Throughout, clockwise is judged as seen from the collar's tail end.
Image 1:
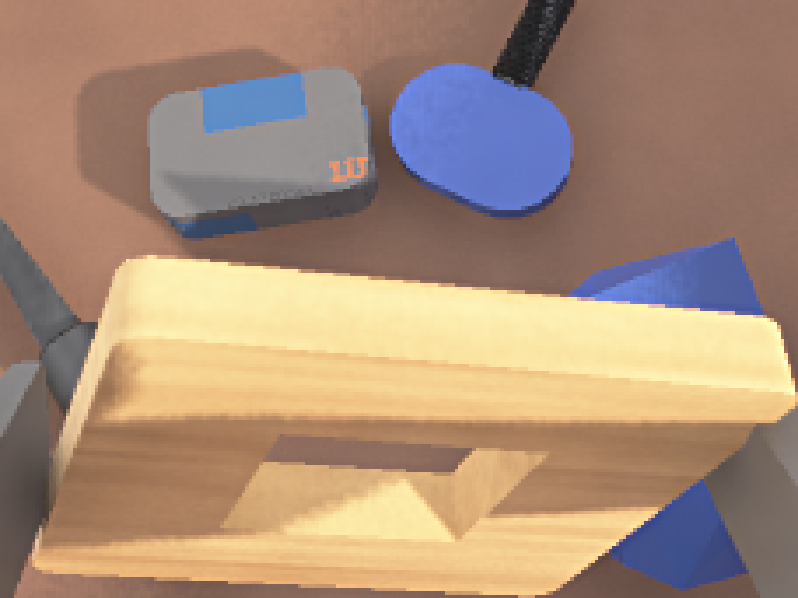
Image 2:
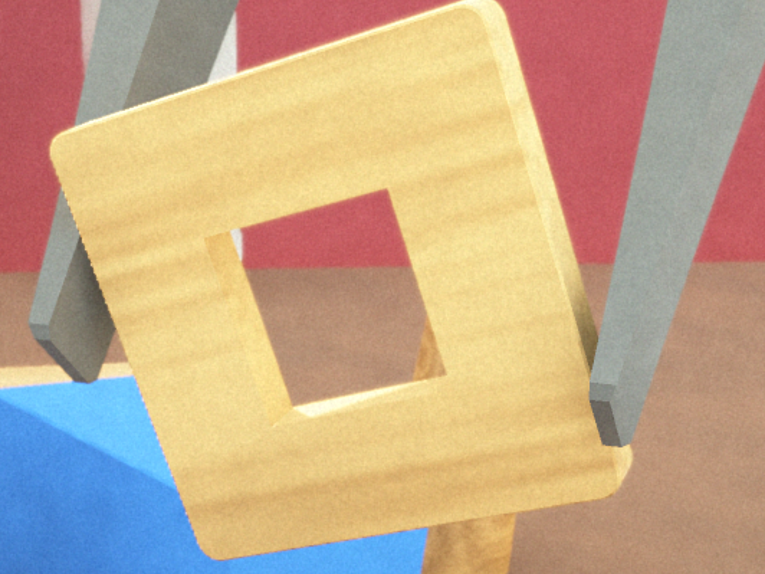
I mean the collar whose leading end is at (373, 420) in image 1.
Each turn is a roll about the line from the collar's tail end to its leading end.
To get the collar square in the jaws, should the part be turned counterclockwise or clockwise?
Counterclockwise
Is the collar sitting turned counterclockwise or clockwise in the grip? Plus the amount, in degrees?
18 degrees clockwise
